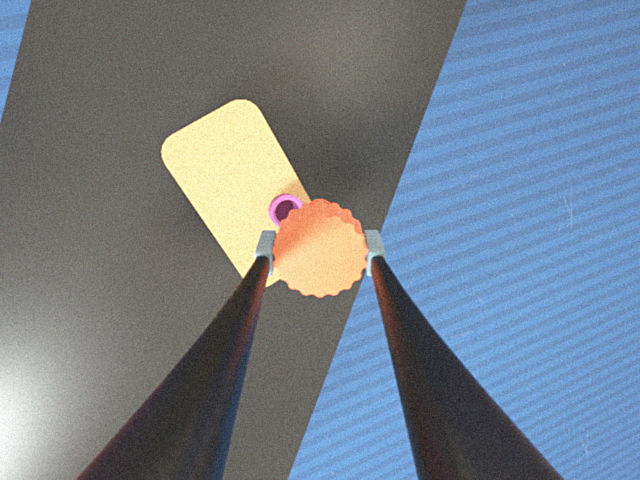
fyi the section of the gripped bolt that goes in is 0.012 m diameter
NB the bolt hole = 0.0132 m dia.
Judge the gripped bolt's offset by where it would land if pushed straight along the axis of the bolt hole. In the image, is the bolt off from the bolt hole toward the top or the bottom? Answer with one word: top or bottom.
top

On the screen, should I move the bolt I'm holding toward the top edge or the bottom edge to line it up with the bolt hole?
bottom

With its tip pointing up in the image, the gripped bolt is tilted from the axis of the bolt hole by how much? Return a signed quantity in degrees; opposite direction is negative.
+15

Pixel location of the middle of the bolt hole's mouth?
[288, 212]

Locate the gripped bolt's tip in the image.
[319, 212]

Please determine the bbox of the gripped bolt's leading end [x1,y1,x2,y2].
[305, 198, 334, 225]

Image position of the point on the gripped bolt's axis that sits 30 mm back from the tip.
[319, 249]

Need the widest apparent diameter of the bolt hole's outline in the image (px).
25 px

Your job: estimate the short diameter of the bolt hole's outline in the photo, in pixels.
24 px

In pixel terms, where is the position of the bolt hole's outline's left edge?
[275, 212]

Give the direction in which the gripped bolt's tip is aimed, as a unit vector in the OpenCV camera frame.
[0.00, -0.46, 0.89]

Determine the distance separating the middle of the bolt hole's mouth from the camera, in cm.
19.1 cm

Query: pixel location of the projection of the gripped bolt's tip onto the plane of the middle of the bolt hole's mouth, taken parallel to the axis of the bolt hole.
[292, 199]
